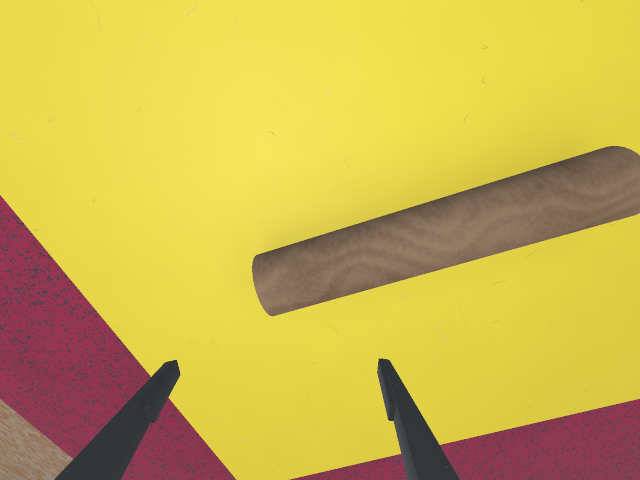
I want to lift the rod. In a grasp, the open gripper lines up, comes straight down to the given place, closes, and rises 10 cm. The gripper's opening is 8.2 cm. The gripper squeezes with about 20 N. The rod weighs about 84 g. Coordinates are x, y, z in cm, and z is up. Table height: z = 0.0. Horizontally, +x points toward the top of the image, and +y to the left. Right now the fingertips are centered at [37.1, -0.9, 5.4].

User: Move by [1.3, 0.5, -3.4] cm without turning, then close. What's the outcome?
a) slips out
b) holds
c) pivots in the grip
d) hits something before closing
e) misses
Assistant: d

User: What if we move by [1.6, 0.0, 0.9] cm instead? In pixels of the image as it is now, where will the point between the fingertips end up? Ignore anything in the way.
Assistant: [273, 352]
